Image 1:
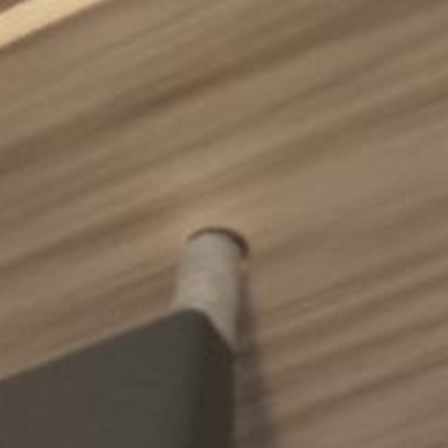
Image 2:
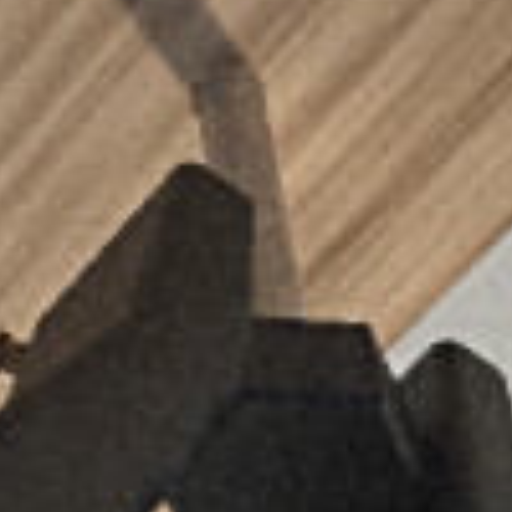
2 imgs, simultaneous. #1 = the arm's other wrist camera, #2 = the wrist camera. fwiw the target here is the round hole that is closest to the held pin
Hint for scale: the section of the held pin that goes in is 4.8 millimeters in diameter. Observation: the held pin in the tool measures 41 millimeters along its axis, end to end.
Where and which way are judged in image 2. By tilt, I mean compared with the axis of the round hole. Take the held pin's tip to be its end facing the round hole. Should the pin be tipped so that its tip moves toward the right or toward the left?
Its tip should move toward the right.
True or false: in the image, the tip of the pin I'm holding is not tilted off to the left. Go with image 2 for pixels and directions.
False
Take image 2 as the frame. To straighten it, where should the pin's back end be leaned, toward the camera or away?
It should be leaned toward the camera.
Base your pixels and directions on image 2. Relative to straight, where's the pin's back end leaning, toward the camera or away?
It's leaning away from the camera.
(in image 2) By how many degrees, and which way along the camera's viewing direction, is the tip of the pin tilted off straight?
3° toward the camera
